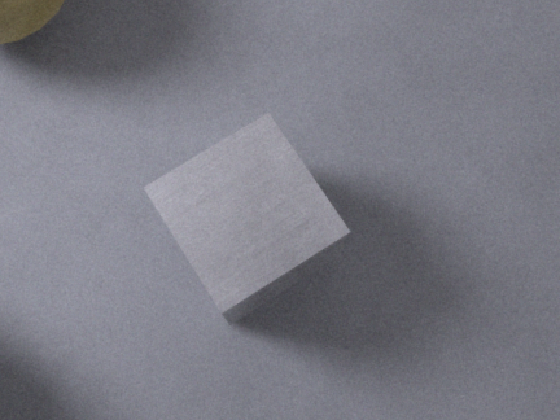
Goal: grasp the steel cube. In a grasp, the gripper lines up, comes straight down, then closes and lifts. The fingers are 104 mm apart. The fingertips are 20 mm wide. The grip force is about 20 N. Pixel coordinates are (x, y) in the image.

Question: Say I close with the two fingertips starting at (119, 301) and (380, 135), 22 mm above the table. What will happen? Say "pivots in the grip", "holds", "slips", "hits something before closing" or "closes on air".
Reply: holds
